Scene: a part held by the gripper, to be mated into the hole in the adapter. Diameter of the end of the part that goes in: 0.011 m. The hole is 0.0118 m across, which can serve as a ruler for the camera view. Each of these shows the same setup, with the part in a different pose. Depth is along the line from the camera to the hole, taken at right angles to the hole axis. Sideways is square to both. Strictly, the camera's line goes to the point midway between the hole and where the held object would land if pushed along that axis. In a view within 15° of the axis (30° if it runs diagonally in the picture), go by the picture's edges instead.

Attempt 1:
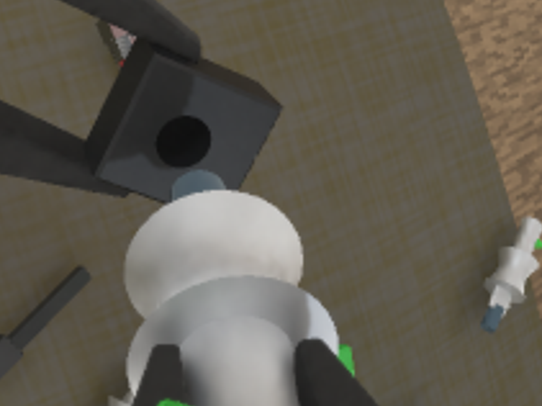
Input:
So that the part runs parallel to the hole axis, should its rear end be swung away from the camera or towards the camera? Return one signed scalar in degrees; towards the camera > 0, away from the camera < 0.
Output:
-4

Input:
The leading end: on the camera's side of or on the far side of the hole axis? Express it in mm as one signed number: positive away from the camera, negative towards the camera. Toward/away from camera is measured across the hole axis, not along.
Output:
5
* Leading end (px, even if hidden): [197, 194]
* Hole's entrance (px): [183, 142]
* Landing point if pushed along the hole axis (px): [183, 168]

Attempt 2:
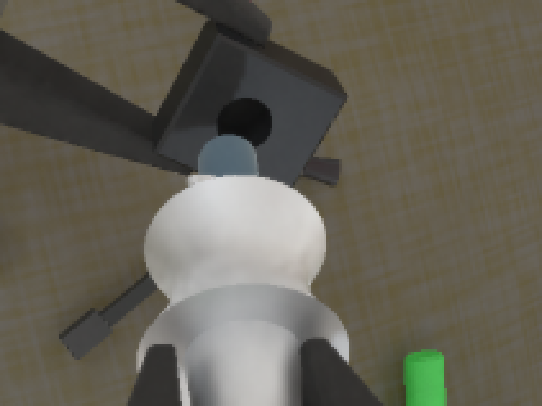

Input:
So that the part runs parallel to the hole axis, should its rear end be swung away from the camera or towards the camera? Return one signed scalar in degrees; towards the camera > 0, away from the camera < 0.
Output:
6
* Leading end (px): [227, 158]
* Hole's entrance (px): [244, 124]
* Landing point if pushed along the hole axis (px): [221, 129]

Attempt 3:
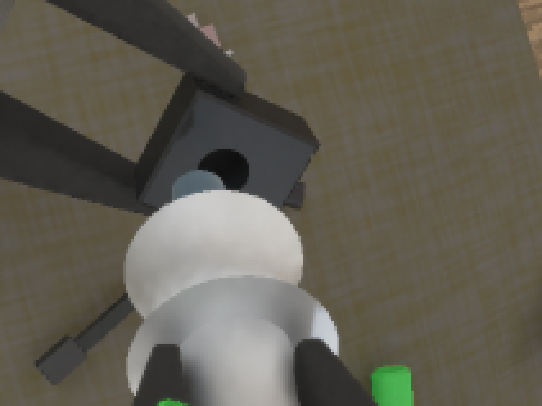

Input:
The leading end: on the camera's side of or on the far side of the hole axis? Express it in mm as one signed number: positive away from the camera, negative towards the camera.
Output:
-7
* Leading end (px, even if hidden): [197, 194]
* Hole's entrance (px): [223, 173]
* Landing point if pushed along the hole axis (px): [187, 156]

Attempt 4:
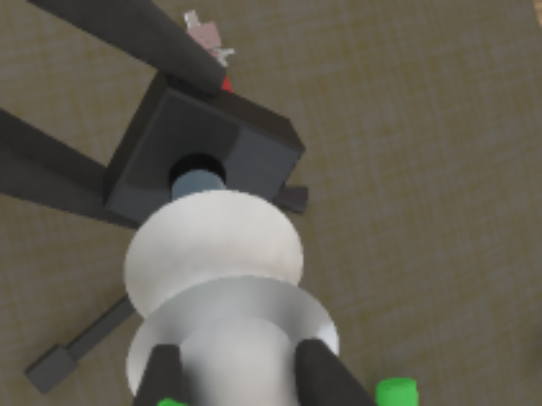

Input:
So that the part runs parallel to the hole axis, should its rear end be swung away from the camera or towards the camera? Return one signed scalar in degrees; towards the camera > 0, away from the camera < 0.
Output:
0

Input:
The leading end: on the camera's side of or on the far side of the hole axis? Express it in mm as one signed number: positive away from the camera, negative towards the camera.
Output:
2
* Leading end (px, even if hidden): [197, 194]
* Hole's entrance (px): [197, 179]
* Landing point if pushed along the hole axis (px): [196, 186]

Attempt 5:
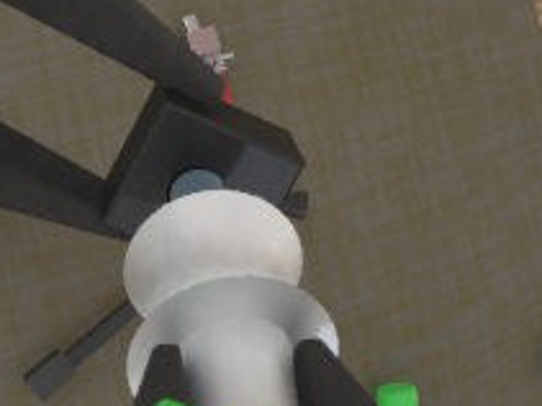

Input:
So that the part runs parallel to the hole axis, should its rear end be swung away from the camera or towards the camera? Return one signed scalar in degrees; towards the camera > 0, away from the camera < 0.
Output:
0

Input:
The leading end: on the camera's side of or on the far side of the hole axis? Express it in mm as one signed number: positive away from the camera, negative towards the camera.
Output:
0
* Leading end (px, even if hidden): [197, 193]
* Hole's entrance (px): [196, 194]
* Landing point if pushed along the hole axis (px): [197, 193]

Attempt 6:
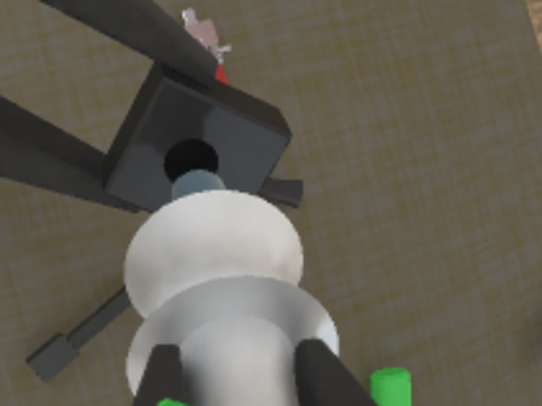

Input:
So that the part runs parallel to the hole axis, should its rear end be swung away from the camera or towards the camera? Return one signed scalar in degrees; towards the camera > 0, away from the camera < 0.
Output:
0

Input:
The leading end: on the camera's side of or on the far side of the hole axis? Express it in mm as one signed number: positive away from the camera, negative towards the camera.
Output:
0
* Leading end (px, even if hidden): [197, 194]
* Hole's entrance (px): [191, 164]
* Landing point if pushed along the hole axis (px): [191, 164]

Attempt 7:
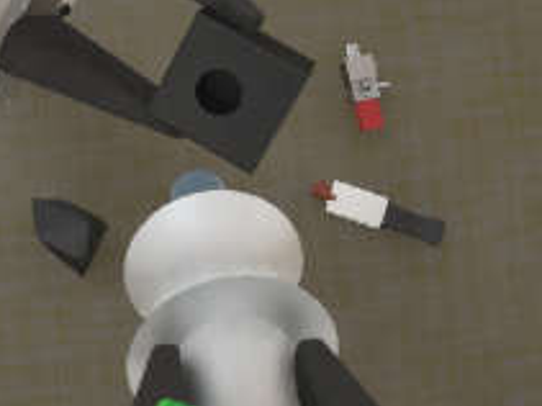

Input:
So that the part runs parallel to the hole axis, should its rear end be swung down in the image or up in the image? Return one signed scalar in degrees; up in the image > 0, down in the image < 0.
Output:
6

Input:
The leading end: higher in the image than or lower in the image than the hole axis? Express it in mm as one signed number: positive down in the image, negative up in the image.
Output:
10
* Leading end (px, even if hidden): [197, 194]
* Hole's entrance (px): [218, 92]
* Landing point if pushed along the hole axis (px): [236, 134]

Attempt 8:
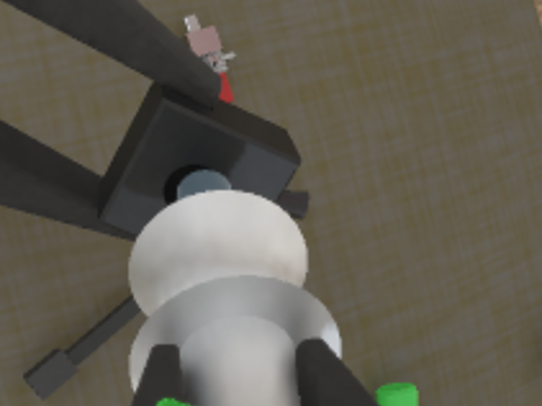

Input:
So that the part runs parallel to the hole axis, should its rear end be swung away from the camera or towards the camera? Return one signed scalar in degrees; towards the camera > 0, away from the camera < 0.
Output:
0
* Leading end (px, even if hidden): [204, 194]
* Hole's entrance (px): [192, 191]
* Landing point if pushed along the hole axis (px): [203, 191]
